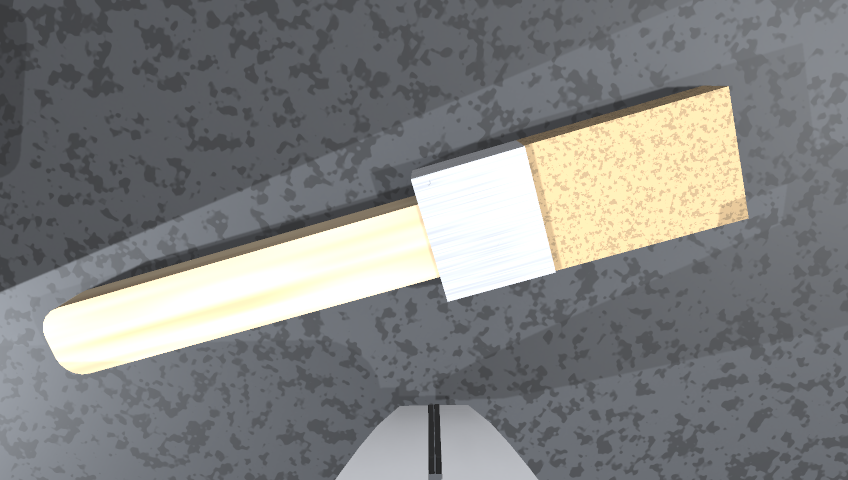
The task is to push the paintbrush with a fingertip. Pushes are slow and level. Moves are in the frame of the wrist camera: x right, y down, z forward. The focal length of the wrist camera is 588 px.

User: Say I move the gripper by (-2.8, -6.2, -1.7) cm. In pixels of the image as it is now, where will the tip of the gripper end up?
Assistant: (315, 167)

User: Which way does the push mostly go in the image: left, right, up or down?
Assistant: up

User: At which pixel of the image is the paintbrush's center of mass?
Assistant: (416, 238)

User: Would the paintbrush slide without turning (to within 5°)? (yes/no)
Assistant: no
